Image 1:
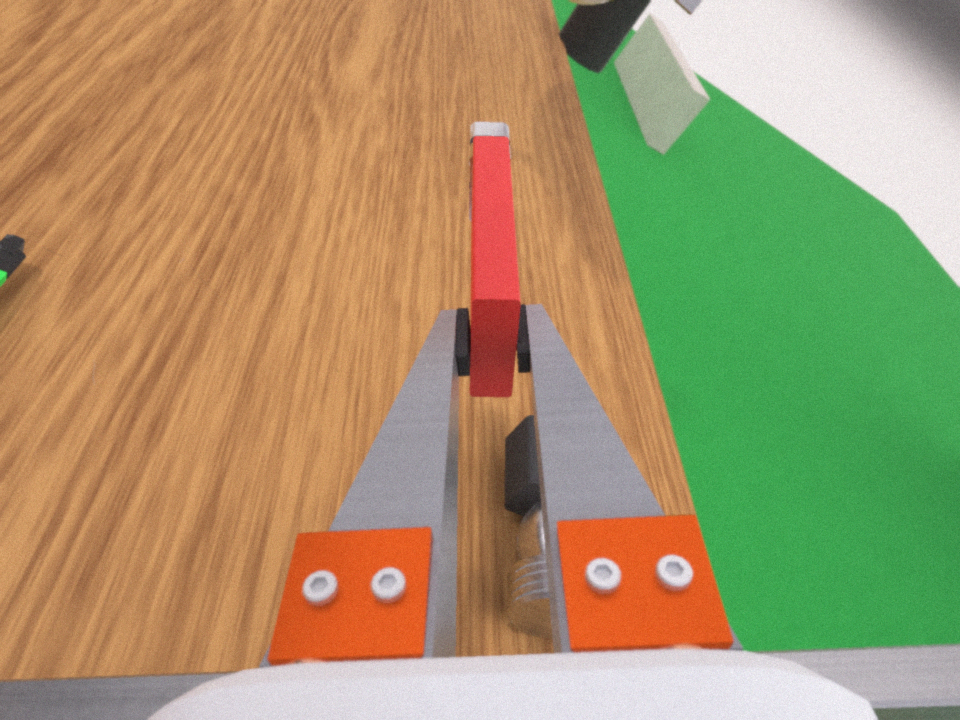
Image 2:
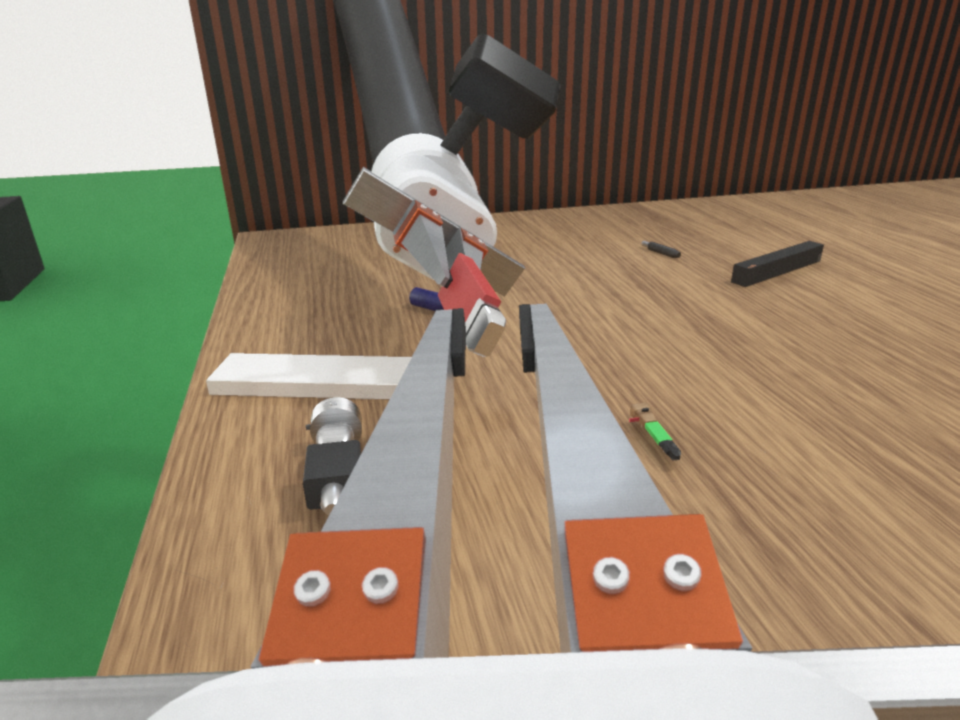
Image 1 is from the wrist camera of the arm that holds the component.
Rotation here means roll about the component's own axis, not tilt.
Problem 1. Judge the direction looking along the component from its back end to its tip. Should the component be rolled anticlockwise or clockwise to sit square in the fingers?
Anticlockwise
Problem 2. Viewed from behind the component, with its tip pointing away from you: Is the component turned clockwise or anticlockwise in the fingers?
Clockwise
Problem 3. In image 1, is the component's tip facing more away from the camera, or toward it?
Away
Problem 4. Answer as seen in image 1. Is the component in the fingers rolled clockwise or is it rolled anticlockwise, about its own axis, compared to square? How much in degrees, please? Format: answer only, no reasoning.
5.9° clockwise
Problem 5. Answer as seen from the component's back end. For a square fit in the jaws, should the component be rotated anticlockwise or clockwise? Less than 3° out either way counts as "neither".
Anticlockwise
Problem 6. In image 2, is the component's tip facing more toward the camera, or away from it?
Toward
